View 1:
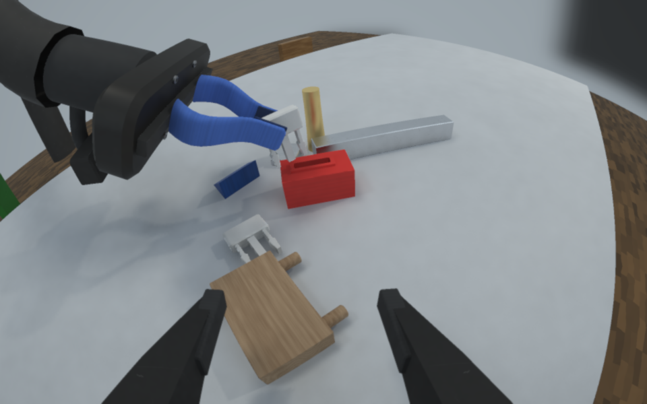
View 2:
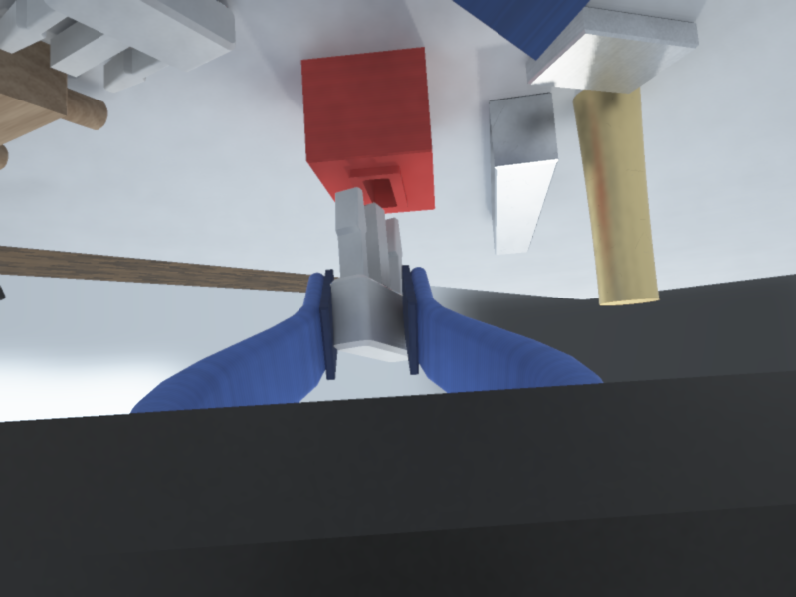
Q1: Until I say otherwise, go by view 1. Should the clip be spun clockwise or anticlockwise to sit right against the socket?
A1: clockwise
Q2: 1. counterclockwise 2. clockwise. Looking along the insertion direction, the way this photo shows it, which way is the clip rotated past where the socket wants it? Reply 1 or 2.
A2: 1
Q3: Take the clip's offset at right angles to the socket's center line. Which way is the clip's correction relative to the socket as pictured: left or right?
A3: Right
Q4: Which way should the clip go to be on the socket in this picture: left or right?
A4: right
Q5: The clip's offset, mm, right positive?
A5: -14.3 mm
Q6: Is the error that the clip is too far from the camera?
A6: No
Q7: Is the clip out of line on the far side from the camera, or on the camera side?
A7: On the camera side, 2.4 mm.
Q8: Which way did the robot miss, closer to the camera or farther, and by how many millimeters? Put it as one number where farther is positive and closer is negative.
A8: -2.4 mm
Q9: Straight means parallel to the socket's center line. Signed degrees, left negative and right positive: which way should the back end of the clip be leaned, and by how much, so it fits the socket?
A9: +8°
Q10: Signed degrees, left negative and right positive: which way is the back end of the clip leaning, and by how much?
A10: -8°
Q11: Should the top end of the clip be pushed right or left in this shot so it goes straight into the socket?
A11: Right.
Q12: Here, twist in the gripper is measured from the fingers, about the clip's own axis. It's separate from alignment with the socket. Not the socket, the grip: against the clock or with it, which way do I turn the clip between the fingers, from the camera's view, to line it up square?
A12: with
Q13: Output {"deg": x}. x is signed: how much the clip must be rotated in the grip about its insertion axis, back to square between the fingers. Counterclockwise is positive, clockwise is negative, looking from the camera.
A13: {"deg": -24}
